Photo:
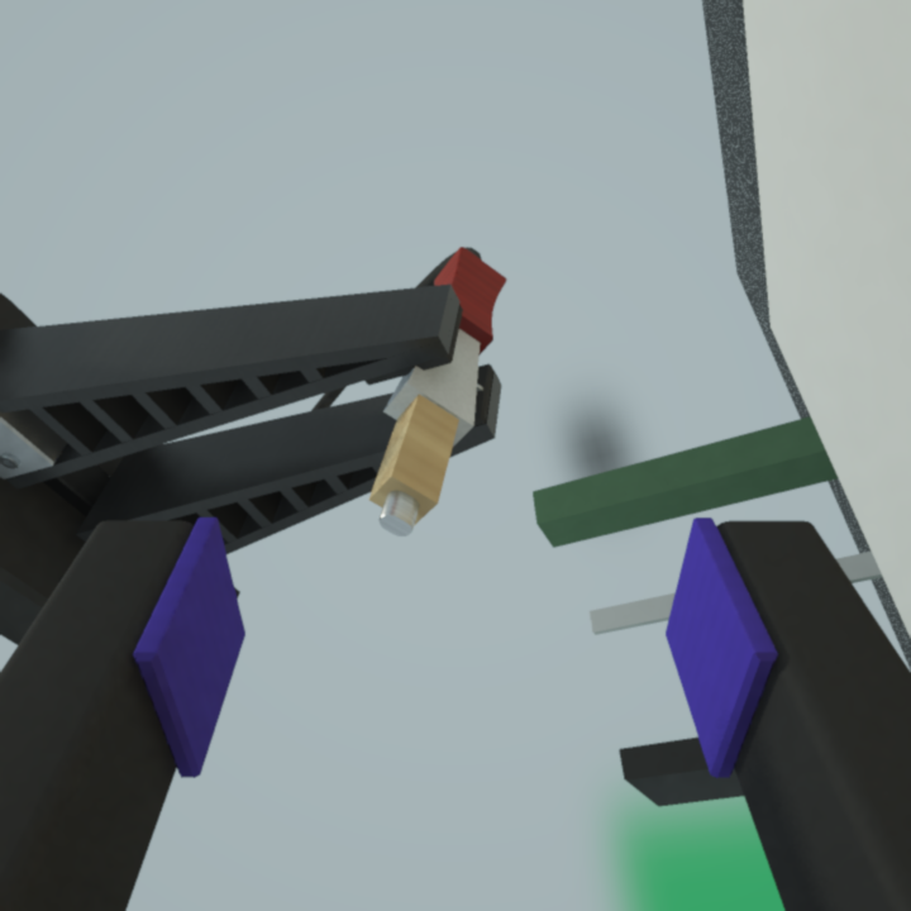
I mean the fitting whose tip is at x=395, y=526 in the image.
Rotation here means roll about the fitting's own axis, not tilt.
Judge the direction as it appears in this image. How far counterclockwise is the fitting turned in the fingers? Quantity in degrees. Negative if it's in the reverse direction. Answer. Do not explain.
32

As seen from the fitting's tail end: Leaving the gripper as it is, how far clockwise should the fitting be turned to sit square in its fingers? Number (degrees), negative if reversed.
-32

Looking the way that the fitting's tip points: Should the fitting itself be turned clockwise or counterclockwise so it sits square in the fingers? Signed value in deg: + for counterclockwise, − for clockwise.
32
